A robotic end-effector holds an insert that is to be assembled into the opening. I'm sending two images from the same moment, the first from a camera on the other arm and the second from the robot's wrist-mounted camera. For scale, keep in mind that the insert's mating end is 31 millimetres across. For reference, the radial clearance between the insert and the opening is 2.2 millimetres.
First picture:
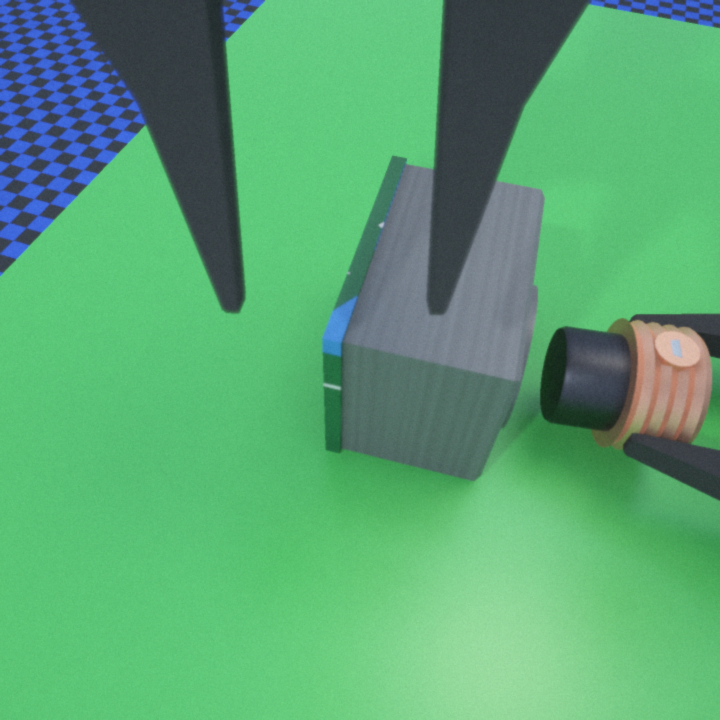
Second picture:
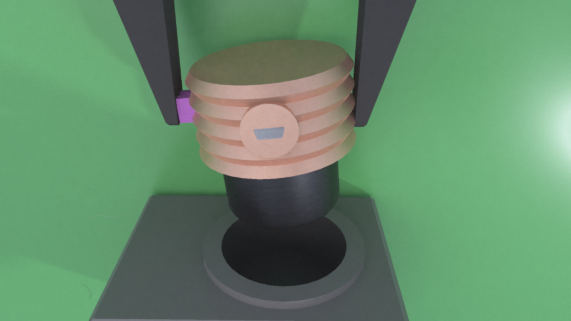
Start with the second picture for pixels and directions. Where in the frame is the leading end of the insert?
(284, 198)

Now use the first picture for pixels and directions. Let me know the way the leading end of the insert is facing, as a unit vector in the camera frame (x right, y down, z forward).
[-0.99, -0.15, 0.06]

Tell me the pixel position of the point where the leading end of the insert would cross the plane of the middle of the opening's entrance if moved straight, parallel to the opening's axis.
(514, 365)

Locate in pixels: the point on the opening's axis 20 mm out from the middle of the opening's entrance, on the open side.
(582, 371)

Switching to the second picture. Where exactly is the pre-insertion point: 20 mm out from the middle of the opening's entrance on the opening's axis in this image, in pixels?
(284, 181)

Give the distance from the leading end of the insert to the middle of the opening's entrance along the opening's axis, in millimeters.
12 mm

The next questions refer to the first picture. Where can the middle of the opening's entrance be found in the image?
(518, 357)

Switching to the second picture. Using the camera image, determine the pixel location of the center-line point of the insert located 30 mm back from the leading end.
(272, 96)

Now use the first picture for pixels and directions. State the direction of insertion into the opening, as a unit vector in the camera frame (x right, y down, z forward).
[-0.97, -0.22, 0.13]

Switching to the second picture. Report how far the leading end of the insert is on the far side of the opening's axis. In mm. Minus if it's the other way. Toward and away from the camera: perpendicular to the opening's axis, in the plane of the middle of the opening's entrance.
+4

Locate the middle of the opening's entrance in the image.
(284, 242)

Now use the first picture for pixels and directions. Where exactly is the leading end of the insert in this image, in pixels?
(552, 373)

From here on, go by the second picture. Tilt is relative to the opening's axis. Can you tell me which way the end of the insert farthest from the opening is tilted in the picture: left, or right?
Left

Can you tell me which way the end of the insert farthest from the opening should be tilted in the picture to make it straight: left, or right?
Right

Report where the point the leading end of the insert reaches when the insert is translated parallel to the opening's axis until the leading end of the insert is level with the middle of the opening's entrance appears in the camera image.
(284, 232)

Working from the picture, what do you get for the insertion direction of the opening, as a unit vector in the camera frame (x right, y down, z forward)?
[-0.01, 0.88, 0.48]

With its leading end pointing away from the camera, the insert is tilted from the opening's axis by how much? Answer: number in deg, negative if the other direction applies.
-1

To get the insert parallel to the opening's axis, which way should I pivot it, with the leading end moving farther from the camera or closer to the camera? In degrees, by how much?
farther, 1°
